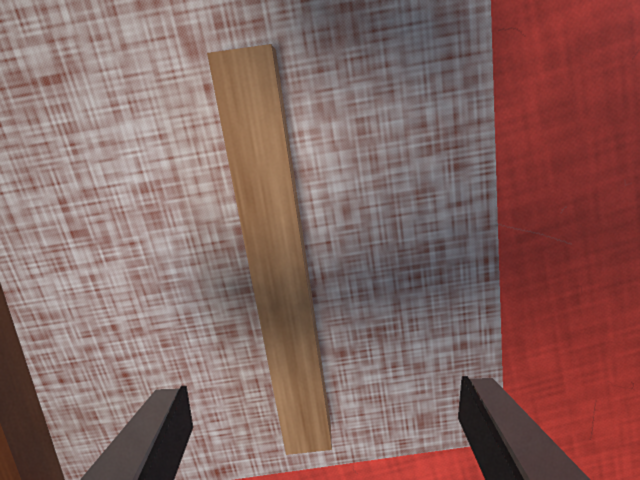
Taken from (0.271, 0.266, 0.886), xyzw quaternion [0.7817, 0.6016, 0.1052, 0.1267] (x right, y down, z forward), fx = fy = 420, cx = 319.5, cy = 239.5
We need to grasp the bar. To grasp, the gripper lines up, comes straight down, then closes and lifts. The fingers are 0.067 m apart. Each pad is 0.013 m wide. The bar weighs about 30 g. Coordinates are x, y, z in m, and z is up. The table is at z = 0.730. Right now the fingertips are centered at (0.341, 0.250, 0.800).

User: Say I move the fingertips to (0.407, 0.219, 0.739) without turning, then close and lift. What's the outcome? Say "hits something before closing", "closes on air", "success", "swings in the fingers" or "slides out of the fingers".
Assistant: success

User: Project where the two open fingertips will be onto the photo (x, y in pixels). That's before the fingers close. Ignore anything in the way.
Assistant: (214, 443) and (366, 438)

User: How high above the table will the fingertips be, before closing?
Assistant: 0.009 m
